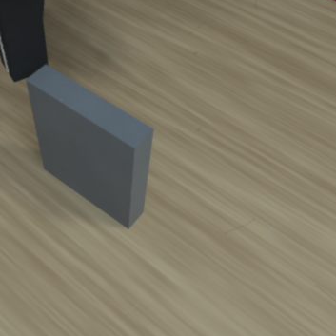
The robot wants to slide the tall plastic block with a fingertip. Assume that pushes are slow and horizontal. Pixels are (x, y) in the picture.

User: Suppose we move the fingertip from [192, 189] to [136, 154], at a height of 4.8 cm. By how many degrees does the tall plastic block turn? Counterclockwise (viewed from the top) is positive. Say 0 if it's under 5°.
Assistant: 0
